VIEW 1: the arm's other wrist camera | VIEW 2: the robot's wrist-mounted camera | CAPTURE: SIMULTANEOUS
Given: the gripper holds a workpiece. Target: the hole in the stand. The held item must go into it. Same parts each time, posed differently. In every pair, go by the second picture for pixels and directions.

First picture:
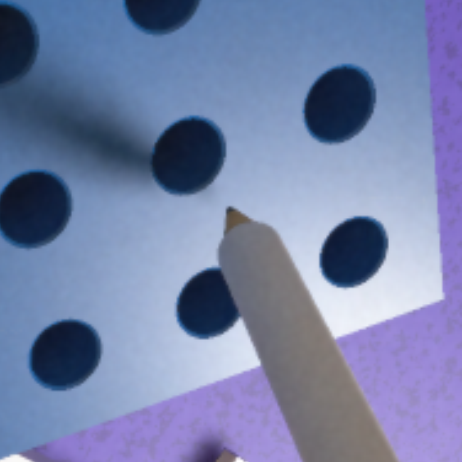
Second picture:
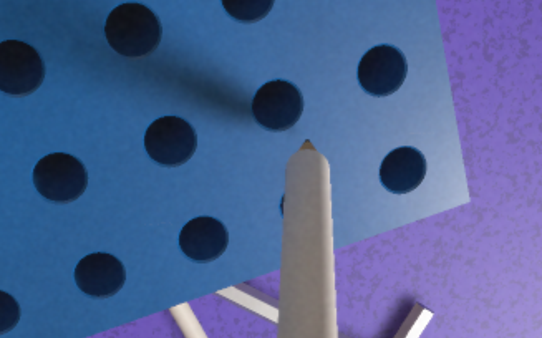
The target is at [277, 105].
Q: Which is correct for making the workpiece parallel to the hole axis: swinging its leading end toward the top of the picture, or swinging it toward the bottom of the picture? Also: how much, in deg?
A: 3° down
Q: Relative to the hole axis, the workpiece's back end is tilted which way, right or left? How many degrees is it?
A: 15° left
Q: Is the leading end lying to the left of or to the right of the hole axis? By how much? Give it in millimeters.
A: 4.9 mm right
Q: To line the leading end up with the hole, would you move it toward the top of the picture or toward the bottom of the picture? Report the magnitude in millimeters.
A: 6.2 mm up

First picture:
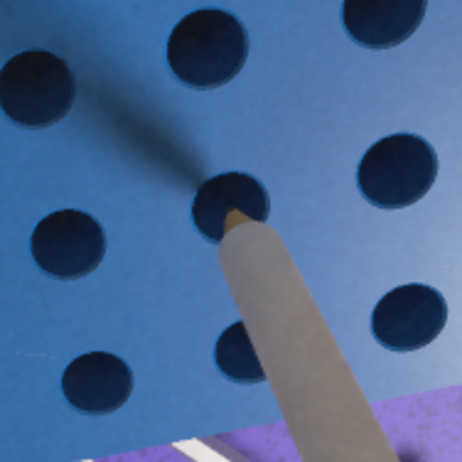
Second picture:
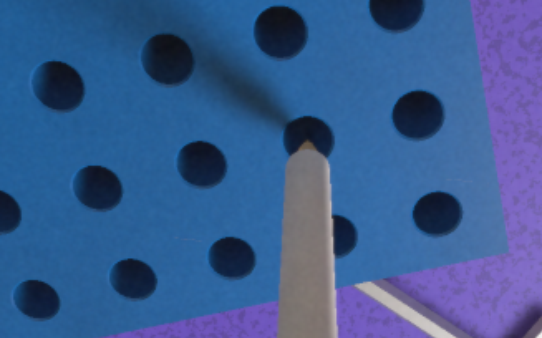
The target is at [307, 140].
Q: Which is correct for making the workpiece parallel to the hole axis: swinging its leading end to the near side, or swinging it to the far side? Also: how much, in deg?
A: 0°
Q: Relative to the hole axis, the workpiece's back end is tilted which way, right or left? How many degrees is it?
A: 0°
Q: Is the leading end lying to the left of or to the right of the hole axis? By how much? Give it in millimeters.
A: 0.0 mm
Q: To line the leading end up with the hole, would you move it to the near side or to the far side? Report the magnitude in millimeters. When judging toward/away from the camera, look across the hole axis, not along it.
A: 0.0 mm

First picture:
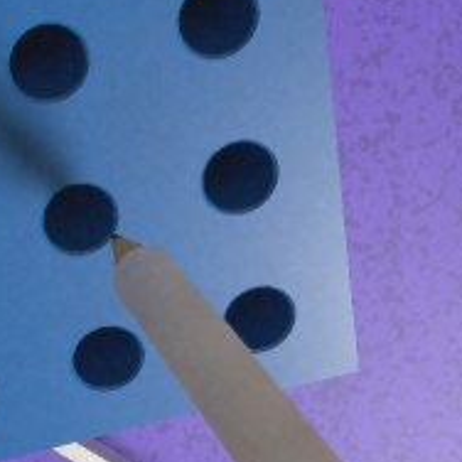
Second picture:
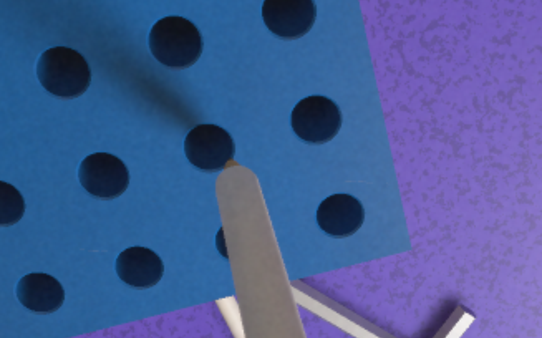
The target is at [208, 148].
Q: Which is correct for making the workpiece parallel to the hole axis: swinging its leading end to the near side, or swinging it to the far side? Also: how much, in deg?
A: 2° to the near side
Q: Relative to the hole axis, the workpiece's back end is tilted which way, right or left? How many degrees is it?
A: 4° right
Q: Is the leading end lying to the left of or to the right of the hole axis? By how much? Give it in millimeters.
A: 3.8 mm right
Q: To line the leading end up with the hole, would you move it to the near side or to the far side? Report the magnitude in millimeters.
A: 1.2 mm to the near side

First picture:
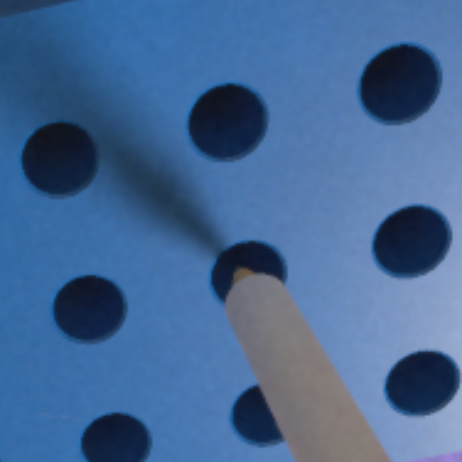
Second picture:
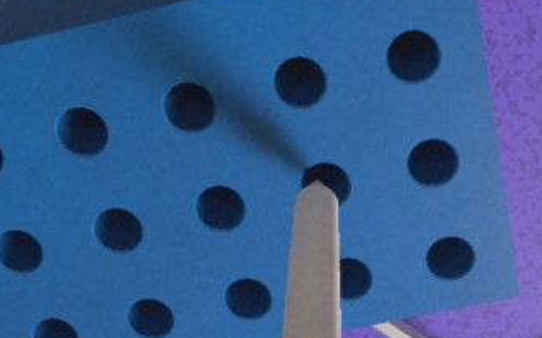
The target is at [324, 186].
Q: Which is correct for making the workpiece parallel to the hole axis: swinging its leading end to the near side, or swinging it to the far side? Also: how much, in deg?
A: 4° to the near side
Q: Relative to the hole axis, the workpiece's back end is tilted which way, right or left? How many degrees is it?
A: 1° left
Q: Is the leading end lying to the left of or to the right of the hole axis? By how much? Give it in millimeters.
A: 1.3 mm left
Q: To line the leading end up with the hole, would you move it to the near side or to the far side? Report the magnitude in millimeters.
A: 1.1 mm to the far side

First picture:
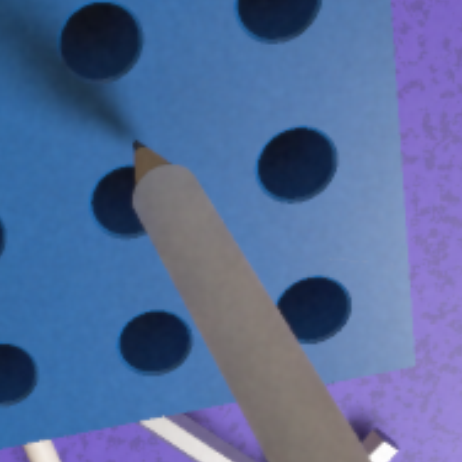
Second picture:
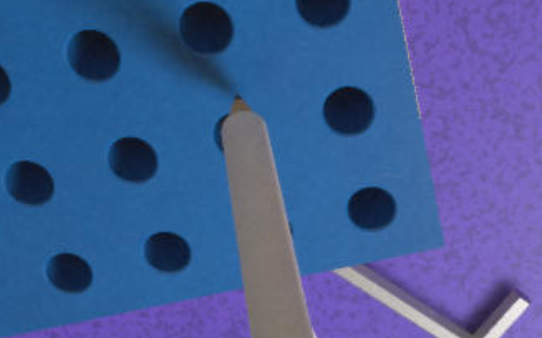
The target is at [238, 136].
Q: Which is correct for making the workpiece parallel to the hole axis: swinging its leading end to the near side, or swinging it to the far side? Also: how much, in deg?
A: 3° to the far side
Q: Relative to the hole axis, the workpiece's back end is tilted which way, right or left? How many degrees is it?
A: 9° right
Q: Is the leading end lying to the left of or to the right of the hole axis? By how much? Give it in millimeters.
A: 1.1 mm left
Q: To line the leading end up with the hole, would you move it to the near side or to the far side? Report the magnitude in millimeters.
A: 7.4 mm to the far side
